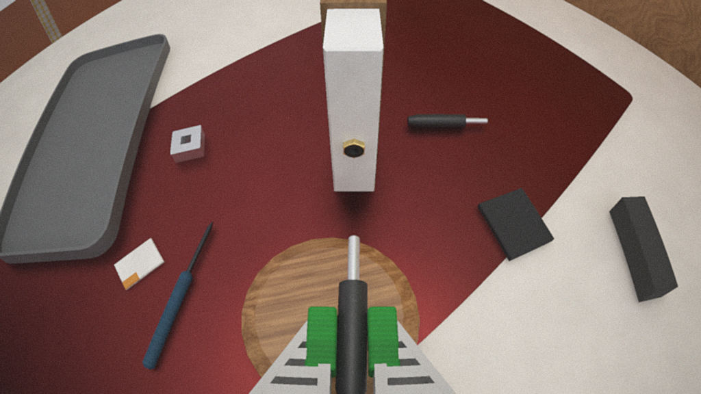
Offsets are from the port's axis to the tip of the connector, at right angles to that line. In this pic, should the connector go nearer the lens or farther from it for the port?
Farther
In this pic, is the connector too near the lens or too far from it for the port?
Too near
